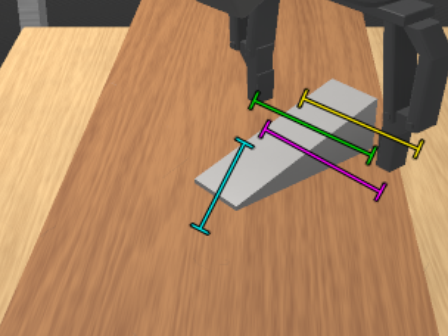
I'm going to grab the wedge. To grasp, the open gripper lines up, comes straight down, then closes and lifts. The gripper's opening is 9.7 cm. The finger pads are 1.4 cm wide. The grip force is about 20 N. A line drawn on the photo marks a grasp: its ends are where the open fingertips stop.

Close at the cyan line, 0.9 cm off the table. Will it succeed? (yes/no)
no
